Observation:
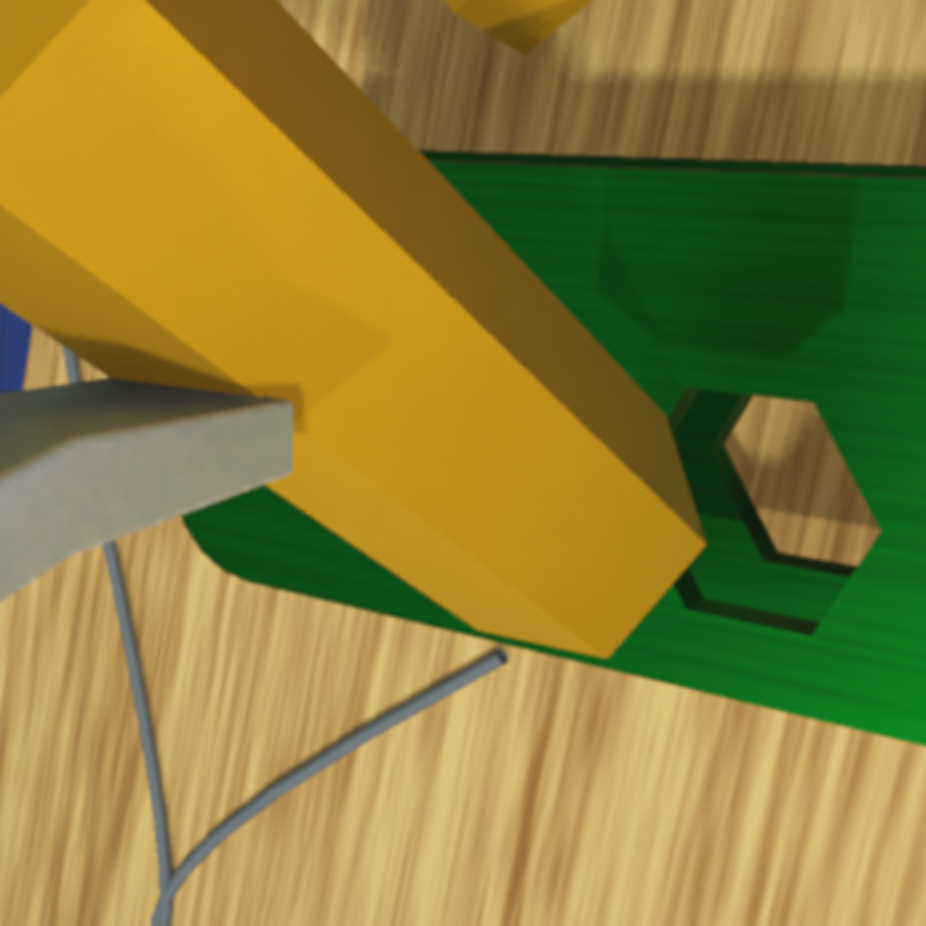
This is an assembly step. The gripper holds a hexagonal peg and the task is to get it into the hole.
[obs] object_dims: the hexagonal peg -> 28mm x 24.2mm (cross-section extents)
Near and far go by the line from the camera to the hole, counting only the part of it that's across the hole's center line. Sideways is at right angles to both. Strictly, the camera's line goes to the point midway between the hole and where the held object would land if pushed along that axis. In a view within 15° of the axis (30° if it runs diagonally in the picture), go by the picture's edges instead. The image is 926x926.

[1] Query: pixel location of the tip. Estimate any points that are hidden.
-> (572, 522)
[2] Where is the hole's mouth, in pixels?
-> (747, 508)
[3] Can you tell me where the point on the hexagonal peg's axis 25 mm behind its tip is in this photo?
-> (455, 421)
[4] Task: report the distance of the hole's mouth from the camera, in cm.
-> 18.5 cm
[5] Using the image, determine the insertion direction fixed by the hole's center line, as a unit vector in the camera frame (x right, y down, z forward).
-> [0.61, -0.02, 0.80]
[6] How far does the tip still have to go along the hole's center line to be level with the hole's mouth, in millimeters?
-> 24.9 mm
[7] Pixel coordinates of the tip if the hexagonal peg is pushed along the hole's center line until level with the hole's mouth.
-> (679, 472)
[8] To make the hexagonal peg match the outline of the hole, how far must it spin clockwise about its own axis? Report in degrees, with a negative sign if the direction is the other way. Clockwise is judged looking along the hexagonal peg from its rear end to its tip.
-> 1.0
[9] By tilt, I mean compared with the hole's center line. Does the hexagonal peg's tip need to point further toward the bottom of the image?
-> No
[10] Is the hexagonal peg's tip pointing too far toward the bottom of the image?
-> Yes
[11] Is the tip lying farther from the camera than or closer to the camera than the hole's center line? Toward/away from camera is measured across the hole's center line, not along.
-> farther
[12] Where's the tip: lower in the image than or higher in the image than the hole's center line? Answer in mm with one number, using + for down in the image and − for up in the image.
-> -6.5
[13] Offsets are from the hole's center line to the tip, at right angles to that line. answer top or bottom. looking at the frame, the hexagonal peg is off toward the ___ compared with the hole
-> top
